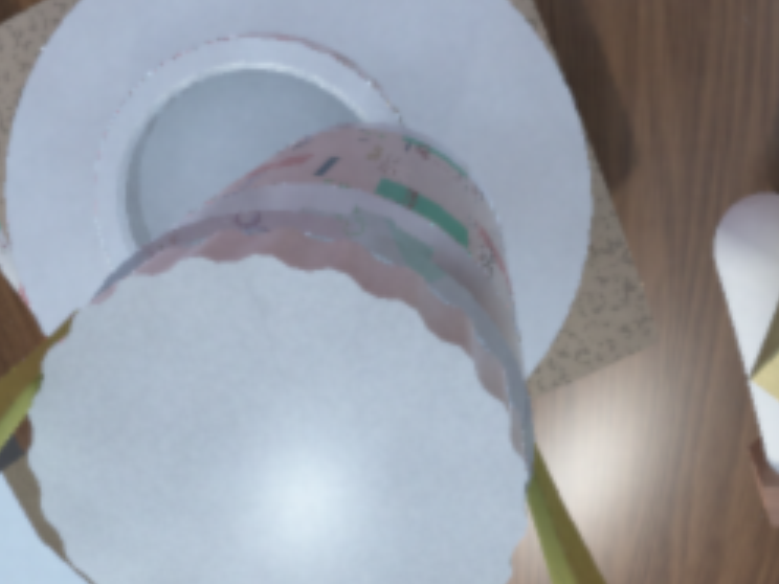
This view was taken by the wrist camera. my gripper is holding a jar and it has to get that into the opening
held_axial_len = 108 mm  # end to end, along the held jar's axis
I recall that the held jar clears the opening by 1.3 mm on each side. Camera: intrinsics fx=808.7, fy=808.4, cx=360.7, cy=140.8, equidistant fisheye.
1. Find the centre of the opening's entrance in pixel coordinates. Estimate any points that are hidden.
[254, 207]
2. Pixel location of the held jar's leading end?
[368, 254]
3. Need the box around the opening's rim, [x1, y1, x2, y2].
[123, 70, 391, 332]
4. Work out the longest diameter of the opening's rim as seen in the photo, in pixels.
271
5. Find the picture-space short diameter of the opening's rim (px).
258
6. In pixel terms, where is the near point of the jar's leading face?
[396, 132]
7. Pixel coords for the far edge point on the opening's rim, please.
[231, 329]
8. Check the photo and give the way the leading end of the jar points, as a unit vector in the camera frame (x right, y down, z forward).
[0.12, -0.14, 0.98]
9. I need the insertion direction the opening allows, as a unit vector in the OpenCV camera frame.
[0.00, -0.17, 0.98]
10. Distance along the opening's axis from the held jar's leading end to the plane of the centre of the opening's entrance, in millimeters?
Hard to tell from this far: about 1 to 22 mm. A closer look would help.
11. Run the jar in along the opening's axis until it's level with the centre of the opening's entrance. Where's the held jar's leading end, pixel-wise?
[368, 247]
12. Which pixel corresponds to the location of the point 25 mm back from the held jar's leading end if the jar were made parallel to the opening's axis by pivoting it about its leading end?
[369, 290]
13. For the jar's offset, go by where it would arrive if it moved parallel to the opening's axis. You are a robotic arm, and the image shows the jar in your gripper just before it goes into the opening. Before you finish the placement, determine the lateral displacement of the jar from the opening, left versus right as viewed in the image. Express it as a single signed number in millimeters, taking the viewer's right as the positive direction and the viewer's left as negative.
+29.7 mm
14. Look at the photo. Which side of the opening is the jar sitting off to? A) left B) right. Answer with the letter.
B
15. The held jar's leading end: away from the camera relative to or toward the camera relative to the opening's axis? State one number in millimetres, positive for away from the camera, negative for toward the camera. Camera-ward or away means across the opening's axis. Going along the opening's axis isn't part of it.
4.0
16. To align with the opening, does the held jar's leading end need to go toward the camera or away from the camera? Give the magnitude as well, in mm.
4.0 mm toward
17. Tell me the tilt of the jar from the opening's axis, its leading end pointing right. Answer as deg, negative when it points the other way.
7.3
